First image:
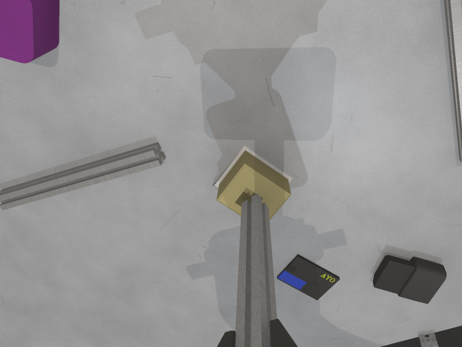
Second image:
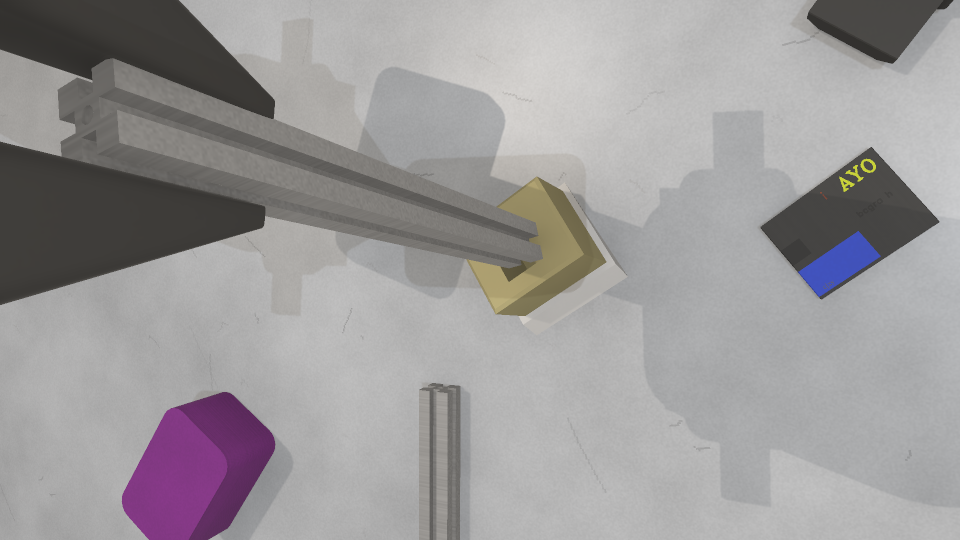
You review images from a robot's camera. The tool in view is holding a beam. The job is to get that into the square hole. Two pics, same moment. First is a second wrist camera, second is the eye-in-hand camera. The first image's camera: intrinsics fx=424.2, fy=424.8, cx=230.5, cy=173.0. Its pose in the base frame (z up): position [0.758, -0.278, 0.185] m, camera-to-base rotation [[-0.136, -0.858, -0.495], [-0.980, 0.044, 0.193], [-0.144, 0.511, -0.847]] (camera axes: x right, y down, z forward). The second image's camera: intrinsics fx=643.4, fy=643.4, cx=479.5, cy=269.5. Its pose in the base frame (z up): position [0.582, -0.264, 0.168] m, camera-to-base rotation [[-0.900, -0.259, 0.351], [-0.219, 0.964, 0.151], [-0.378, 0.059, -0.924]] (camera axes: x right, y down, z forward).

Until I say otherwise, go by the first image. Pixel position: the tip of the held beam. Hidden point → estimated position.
(255, 205)

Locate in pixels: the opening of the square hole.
(248, 200)

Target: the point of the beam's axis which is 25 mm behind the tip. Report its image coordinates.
(255, 229)

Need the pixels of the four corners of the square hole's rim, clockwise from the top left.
(246, 187), (263, 198), (251, 213), (234, 202)

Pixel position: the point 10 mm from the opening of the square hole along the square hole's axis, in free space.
(248, 209)

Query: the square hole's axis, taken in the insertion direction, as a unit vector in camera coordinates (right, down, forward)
[0.05, -0.39, 0.92]

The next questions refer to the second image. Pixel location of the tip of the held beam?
(522, 245)

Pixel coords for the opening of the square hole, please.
(514, 255)

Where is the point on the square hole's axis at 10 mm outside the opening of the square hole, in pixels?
(498, 250)

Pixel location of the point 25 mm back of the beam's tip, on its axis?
(478, 232)

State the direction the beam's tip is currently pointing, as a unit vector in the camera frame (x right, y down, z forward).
[0.46, 0.09, 0.88]

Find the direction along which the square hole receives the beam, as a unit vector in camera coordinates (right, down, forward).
[0.46, 0.09, 0.88]

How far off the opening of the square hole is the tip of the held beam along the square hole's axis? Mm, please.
2 mm

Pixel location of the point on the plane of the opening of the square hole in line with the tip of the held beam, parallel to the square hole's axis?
(525, 246)

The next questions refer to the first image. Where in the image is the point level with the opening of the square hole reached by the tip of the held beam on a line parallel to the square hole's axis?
(255, 203)

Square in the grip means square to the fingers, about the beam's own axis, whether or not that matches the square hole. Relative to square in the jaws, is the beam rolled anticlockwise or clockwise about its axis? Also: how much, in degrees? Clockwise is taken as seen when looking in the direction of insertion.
16° anticlockwise

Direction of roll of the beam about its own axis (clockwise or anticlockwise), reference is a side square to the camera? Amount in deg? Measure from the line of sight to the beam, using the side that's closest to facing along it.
34° anticlockwise

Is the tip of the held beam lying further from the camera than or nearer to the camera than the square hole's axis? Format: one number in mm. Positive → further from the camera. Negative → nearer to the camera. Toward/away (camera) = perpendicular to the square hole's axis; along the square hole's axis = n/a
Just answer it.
2

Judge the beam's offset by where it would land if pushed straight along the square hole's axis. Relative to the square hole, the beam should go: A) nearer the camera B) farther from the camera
A

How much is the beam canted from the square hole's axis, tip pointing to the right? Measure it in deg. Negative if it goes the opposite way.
0

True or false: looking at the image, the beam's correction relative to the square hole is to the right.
False

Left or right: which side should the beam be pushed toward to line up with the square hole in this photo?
left

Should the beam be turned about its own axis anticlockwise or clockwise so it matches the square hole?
anticlockwise

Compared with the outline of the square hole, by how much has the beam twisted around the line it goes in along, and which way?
Clockwise, 19°.

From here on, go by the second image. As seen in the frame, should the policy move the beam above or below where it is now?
Below
